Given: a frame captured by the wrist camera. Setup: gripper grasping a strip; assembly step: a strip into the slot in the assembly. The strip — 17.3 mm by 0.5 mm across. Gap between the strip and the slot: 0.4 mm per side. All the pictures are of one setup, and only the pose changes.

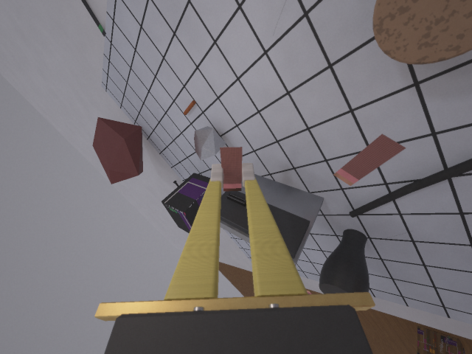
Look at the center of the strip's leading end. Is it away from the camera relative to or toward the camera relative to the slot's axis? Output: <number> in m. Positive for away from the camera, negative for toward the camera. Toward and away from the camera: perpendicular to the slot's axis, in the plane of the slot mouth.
-0.002

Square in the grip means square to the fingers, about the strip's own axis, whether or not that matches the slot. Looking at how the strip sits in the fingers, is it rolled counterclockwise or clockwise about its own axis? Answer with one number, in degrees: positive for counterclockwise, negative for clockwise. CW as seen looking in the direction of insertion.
0

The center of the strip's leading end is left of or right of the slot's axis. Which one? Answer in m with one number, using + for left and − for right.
0.003

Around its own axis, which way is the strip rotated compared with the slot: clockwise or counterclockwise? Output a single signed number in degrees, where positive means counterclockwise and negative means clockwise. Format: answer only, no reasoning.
35
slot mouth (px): x=236, y=197
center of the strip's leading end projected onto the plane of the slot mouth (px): x=234, y=199

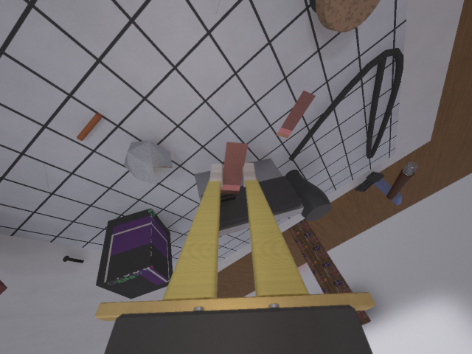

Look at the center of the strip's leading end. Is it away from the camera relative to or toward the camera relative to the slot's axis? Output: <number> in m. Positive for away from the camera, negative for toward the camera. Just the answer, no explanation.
0.001

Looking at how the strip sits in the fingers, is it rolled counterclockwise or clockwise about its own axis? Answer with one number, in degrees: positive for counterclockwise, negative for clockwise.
5

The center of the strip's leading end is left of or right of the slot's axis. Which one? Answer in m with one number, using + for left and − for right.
-0.006

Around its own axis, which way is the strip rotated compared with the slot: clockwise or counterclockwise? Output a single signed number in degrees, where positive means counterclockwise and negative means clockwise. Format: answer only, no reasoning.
-12
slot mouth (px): x=223, y=196
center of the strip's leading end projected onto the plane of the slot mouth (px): x=229, y=194

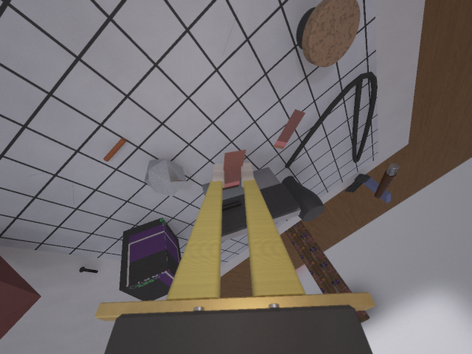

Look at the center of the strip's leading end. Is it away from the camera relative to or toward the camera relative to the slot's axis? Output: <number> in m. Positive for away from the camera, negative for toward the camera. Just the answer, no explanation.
0.000

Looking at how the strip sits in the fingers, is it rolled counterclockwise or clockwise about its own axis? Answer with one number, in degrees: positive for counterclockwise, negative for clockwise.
17

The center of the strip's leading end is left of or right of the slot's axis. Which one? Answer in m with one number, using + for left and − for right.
0.000

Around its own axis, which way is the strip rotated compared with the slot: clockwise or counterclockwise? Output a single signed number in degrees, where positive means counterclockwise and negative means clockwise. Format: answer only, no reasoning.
-1
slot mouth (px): x=230, y=203
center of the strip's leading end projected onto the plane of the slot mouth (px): x=230, y=203
